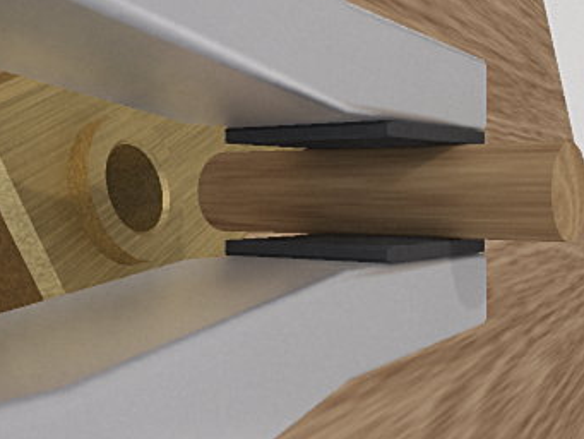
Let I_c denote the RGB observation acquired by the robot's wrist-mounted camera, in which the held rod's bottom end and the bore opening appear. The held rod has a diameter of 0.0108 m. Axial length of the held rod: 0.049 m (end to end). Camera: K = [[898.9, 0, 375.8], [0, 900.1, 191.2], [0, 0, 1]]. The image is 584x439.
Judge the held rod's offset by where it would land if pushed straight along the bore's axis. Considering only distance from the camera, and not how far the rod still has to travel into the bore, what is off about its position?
It is too far from the camera
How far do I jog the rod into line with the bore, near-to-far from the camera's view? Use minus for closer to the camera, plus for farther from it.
-2 mm
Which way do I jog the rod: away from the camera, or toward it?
toward
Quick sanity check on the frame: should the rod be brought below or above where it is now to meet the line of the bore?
Above
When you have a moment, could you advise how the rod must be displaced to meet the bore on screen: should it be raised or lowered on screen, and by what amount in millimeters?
Raised, 4 mm
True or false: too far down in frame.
True
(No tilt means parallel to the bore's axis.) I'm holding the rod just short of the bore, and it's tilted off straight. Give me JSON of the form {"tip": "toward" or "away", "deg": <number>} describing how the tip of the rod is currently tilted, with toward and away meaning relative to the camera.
{"tip": "away", "deg": 13}
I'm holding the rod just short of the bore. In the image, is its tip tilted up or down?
Up
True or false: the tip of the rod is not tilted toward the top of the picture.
False
